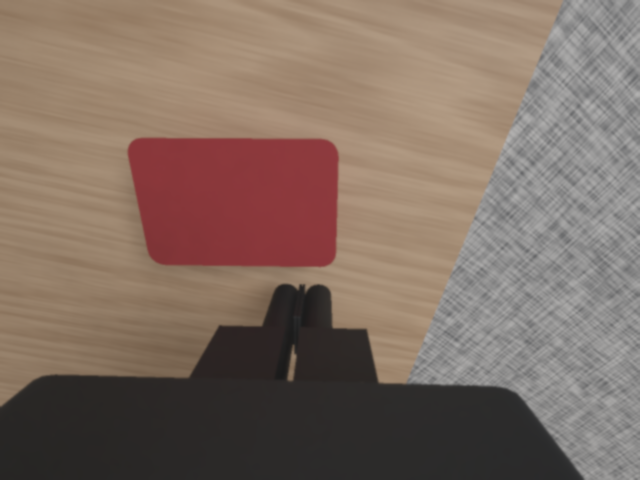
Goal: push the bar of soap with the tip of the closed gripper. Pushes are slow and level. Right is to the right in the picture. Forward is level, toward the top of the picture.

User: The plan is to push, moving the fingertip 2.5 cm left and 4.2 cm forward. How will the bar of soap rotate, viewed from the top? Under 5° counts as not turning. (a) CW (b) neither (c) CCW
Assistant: b

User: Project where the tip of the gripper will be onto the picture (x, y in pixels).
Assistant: (246, 218)

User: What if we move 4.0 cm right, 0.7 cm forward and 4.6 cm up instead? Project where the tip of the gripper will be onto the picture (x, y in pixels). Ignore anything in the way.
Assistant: (411, 356)

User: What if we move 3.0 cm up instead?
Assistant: (296, 338)

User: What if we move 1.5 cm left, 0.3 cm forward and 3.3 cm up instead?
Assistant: (258, 338)

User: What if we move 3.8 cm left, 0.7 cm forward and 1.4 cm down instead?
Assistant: (234, 274)
